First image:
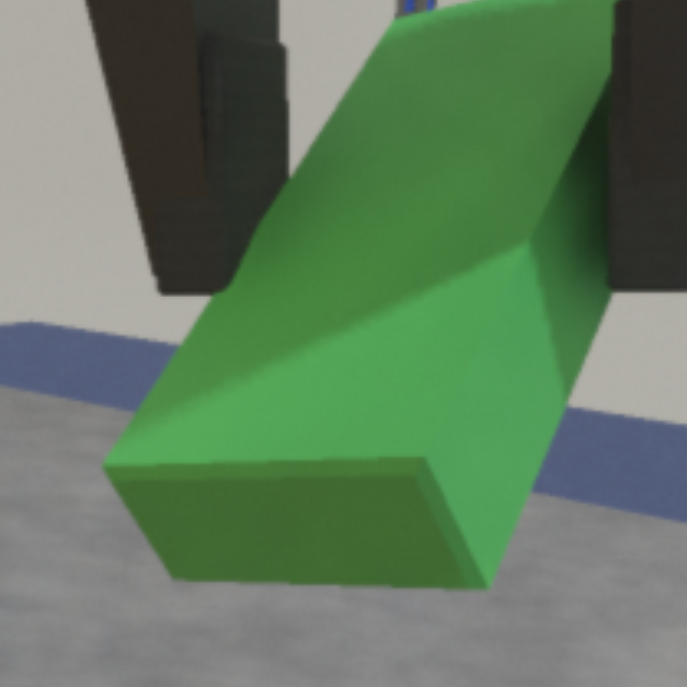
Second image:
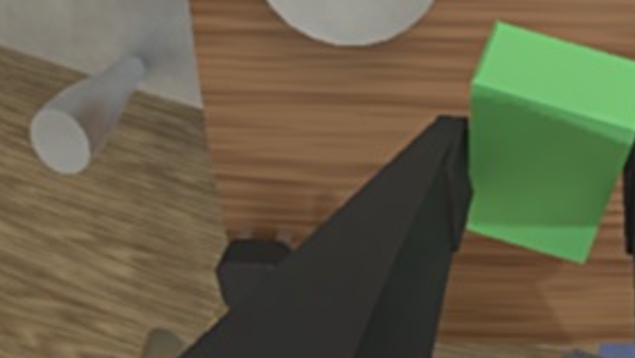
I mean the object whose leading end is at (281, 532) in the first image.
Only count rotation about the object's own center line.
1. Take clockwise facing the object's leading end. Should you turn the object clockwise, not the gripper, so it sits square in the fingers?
Yes
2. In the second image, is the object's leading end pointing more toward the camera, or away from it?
Away
